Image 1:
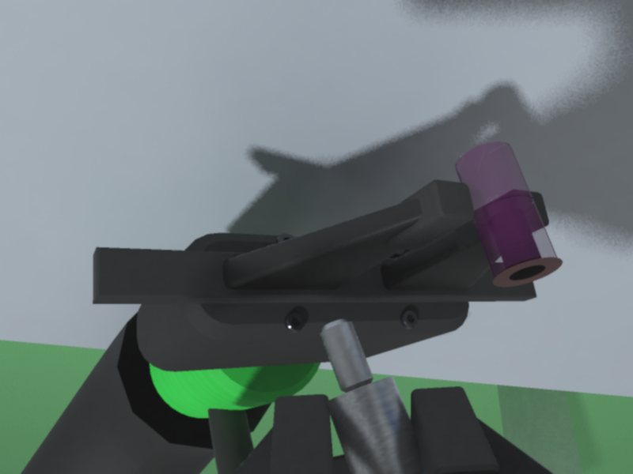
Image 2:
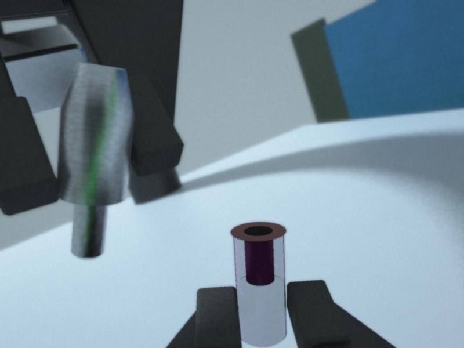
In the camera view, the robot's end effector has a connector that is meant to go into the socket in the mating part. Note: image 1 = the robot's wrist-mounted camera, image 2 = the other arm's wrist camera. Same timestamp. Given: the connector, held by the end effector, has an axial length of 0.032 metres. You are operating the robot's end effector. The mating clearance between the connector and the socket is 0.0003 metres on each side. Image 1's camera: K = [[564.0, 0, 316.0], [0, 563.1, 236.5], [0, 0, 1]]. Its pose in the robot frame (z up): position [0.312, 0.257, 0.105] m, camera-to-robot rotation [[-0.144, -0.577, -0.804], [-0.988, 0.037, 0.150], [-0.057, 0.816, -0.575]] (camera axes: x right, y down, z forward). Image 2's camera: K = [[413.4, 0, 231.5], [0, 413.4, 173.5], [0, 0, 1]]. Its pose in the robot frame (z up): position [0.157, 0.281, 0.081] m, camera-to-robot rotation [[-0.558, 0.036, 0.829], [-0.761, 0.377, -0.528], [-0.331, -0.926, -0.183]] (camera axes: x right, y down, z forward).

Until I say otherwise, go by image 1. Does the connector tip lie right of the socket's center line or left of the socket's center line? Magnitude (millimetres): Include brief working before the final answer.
Tip at [334, 323], socket at [527, 272]
Gap along the axis ≈ 3.0 mm
Pushed straight in, it lands at [330, 306]
Its miss has a component of 198.1 px left
Scale that way ≈ 6.07 px/mm
Offset = 198.1 / 6.07 = 32.6 mm
So: 32.6 mm left
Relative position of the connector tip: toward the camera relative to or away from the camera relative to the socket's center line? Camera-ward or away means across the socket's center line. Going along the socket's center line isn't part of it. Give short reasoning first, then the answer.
Image 1: tip at [334, 323], socket at [527, 272]
Image 2: tip at [87, 255], socket at [258, 231]
Let g be the gap along the axis, d the offset away from image 1's camera, and s the offset to the right in image 1
s ≈ -32.6 mm
In image 1 it looks -1.7 mm out along the axis: 0.96 g + 0.29 d + 0.05 s = -1.7
In image 2 it looks -29.6 mm across the axis (right is positive): 0.74 d + 0.68 s = -29.6
Solving: g = 3.0 mm, d = -10.0 mm
So: toward
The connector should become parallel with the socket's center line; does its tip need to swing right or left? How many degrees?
7° right
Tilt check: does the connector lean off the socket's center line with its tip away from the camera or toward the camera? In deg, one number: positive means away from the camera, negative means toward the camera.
-9
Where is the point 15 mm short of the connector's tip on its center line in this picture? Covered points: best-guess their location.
[368, 414]
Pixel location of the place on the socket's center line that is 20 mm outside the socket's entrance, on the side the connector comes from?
[572, 389]
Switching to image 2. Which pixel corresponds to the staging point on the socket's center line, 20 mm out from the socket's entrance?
[254, 136]
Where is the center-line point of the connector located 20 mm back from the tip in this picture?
[96, 141]
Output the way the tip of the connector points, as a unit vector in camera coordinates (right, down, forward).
[-0.15, 0.96, 0.23]
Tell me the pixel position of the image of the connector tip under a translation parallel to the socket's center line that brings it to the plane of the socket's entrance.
[89, 271]
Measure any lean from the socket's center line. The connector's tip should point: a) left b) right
b
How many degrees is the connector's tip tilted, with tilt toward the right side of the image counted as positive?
-11°
